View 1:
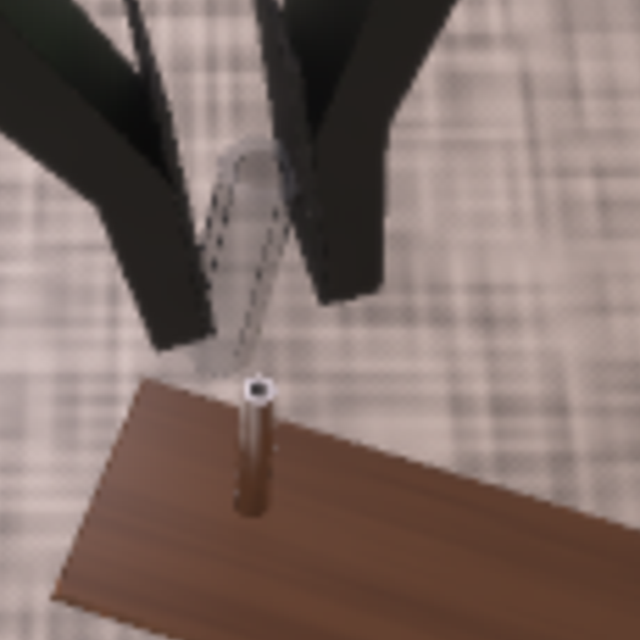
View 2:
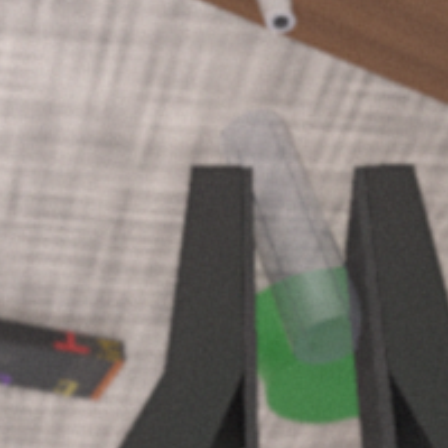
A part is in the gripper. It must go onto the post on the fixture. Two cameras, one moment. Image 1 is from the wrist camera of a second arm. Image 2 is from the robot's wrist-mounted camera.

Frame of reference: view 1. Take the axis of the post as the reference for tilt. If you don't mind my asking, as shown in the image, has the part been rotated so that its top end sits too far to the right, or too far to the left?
Its top end sits 7° too far to the right.
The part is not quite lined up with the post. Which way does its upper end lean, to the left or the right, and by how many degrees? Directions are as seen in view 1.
To the right, 7°
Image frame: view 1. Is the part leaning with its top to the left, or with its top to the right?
Top to the right
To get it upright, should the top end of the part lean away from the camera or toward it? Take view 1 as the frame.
toward
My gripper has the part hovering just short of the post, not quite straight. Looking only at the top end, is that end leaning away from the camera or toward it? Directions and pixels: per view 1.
Away from the camera.
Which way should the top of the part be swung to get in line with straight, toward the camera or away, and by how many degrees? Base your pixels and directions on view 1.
Toward the camera, 3°
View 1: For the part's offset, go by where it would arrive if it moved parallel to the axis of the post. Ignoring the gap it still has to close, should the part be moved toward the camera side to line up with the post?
No
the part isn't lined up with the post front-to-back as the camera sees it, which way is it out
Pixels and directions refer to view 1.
forward, toward the camera
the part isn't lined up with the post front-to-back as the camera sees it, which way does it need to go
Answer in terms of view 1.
back, away from the camera
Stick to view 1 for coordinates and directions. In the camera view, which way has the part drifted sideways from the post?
To the left
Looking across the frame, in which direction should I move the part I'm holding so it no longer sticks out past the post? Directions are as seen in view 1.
To the right.
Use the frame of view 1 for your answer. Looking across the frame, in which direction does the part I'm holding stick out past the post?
To the left.
